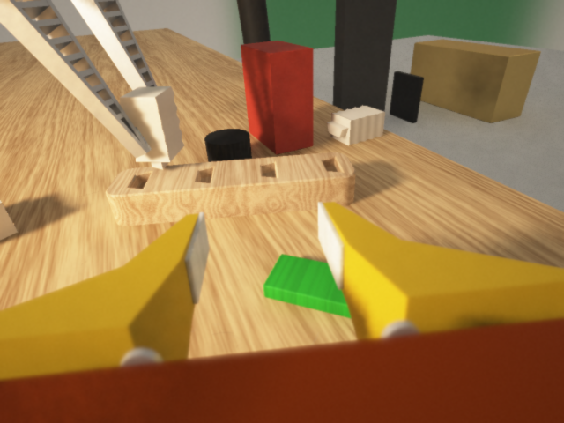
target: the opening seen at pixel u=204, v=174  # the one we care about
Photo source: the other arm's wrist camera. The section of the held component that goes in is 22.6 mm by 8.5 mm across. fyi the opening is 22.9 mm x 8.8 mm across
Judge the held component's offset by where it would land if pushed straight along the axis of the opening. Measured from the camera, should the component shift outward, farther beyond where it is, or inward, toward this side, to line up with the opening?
Inward
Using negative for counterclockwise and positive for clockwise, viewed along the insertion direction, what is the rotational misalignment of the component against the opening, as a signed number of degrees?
+11°
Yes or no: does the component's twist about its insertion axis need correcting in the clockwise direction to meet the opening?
No
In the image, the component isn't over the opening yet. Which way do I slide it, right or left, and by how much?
Right, 23.5 mm
